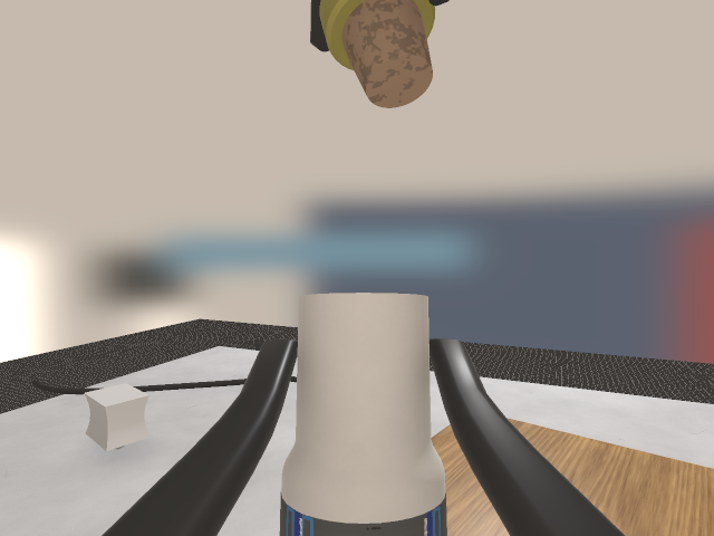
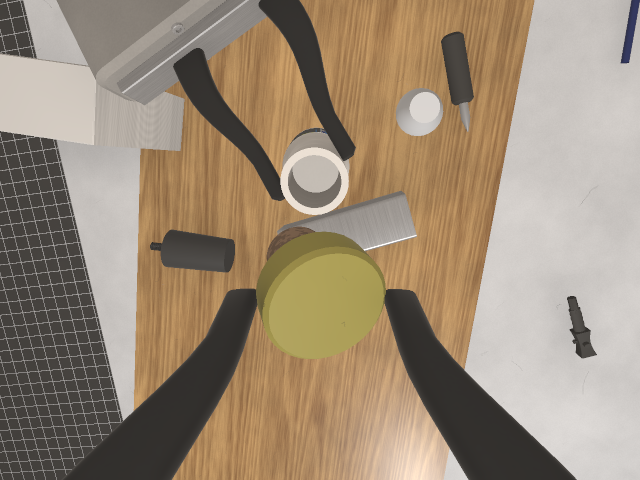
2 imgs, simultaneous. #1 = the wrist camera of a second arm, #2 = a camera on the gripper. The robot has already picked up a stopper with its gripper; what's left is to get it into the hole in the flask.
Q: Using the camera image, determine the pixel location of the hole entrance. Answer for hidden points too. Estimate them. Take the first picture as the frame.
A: [363, 297]
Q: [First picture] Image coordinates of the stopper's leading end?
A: [399, 83]
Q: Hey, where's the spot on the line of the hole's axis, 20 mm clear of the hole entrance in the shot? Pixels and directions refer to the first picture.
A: [363, 198]
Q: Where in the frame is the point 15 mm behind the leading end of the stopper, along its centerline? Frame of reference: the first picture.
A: [383, 35]
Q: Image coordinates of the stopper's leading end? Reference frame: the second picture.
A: [296, 254]
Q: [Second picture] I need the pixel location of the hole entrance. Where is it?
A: [314, 182]
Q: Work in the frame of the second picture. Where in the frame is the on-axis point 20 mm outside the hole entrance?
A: [313, 195]
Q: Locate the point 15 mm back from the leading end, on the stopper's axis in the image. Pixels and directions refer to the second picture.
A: [313, 282]
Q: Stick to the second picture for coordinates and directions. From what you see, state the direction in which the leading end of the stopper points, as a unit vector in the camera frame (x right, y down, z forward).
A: [-0.32, -0.38, 0.87]
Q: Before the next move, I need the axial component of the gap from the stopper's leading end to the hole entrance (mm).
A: 48
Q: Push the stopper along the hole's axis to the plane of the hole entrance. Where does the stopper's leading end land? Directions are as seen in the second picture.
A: [304, 205]
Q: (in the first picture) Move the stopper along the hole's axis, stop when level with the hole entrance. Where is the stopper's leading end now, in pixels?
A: [402, 298]
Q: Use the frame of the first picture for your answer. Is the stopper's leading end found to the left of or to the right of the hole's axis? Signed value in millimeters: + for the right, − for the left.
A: +8
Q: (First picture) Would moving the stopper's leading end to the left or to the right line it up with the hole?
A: left
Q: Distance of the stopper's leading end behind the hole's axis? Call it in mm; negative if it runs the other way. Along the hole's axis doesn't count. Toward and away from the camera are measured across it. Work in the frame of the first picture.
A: +6
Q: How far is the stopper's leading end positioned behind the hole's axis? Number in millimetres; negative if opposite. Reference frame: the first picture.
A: +6
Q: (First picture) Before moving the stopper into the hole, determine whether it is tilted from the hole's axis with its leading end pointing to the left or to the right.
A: right
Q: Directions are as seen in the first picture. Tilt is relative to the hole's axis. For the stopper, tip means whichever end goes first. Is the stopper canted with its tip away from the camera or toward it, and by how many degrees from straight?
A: Tip toward the camera, 13°
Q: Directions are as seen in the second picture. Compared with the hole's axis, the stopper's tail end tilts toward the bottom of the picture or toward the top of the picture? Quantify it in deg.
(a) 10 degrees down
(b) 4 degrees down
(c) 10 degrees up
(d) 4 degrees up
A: b
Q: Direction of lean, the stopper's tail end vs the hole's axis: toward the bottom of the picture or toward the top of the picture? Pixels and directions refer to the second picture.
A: down
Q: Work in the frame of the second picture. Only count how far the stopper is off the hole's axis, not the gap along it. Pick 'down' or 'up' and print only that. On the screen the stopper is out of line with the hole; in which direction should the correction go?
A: up
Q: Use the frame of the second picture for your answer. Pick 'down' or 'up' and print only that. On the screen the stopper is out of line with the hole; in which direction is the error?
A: down
